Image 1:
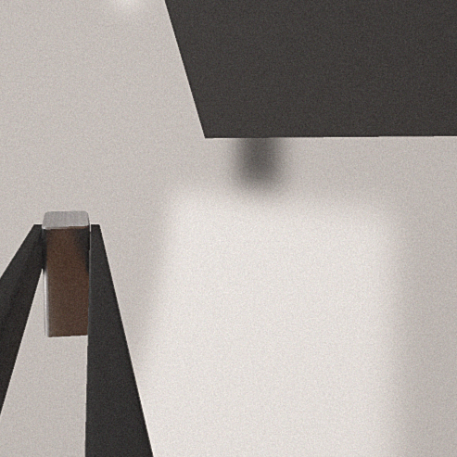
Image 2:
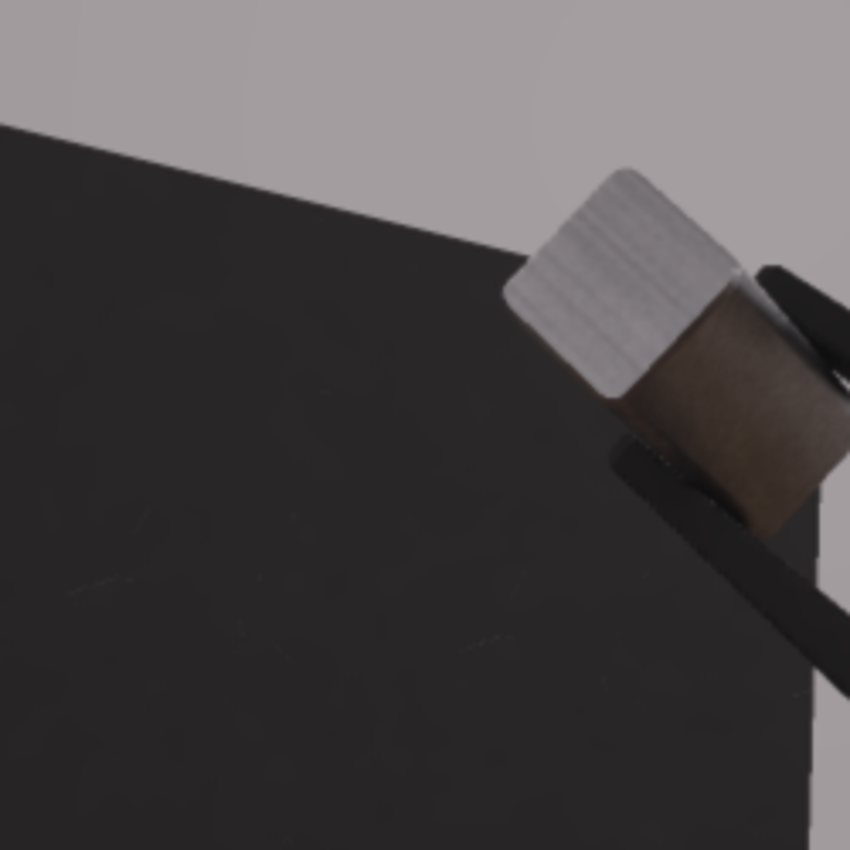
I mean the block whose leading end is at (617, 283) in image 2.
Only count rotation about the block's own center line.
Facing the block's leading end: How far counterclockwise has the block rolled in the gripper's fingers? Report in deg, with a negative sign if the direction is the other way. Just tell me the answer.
-4

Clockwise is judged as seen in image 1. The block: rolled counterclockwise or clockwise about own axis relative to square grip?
Counterclockwise

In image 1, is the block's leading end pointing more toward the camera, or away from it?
Away
